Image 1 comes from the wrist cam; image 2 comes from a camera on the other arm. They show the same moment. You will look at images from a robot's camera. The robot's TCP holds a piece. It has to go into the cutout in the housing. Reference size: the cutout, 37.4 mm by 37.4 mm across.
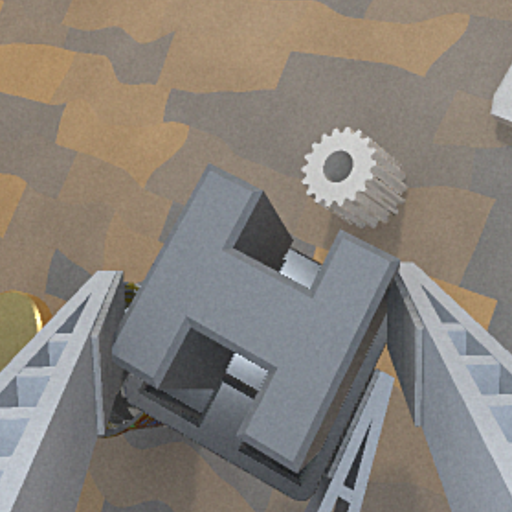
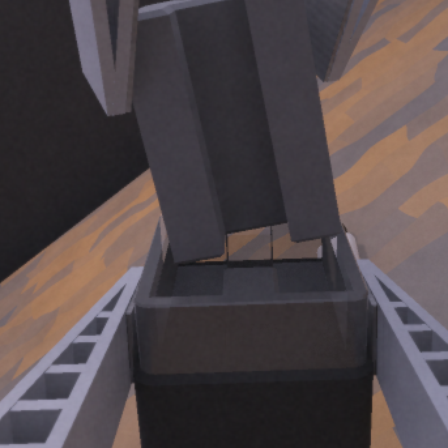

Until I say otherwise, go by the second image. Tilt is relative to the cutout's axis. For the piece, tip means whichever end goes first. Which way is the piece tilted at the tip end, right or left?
Right

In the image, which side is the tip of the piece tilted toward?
Right

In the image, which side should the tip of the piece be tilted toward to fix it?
Left

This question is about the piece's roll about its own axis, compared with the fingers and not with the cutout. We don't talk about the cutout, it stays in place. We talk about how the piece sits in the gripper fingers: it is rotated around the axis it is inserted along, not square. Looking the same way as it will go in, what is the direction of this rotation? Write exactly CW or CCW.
CW

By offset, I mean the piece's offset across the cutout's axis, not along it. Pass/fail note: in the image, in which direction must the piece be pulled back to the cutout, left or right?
Left

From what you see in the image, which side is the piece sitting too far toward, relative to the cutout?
The right

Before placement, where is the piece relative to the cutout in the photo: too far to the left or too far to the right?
It's too far to the right.

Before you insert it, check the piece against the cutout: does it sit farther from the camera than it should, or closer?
Farther

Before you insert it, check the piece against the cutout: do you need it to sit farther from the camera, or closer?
Closer

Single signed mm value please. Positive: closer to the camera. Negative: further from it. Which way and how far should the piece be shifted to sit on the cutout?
7
